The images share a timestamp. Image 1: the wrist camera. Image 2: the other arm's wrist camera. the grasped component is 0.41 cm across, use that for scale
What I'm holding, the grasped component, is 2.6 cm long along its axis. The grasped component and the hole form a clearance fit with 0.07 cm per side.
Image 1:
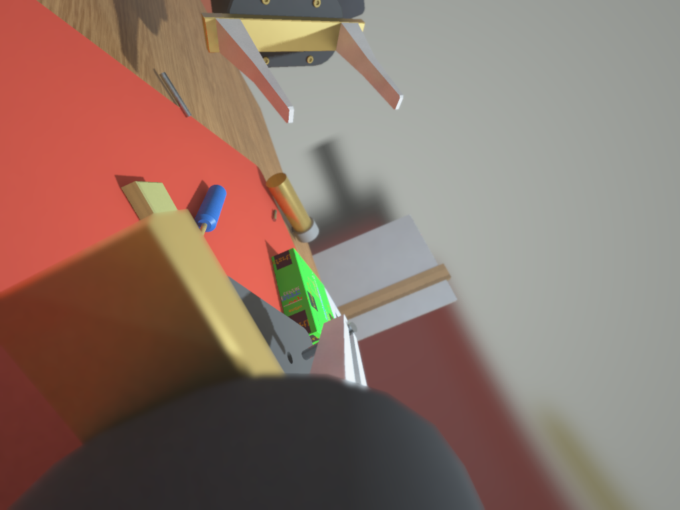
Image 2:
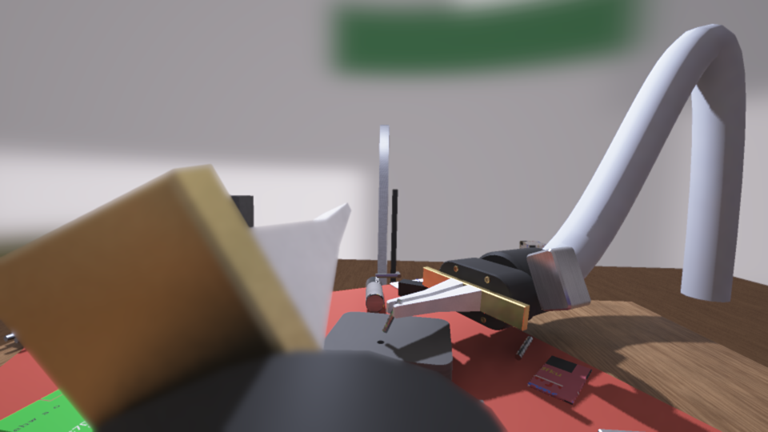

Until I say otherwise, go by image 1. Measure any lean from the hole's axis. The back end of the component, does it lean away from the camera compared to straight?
No

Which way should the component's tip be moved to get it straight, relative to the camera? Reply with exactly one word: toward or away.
toward

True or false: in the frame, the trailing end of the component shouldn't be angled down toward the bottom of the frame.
False

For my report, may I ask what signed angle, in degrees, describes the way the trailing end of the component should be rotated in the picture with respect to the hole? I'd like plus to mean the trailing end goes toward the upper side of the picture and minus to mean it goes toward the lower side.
-6°

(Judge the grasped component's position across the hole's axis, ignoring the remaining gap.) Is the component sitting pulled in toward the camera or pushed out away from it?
Pulled in toward the camera, 3.0 mm.

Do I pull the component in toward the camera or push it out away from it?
Push it out away from the camera, 3.0 mm.

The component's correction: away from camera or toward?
Away from the camera.

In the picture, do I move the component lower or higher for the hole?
Move it higher in the picture.

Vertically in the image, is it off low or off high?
Low

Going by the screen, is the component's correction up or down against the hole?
The correction is up on the screen.
